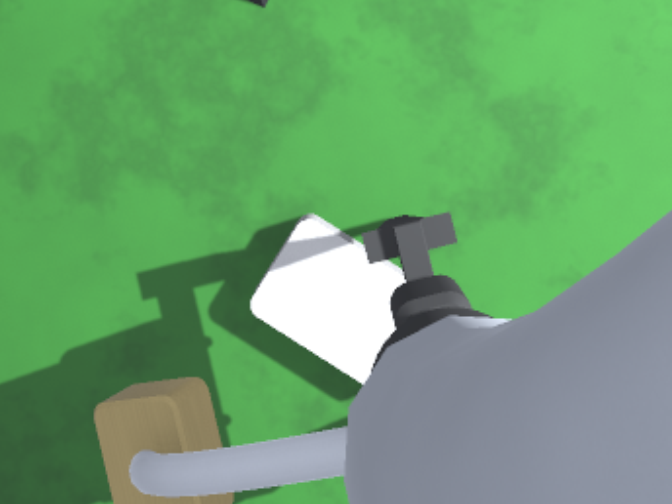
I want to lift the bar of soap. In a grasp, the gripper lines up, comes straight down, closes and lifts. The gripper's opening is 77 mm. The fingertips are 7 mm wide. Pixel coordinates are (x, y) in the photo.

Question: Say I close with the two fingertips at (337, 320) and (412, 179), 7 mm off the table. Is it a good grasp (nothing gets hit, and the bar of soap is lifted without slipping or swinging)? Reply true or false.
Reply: false
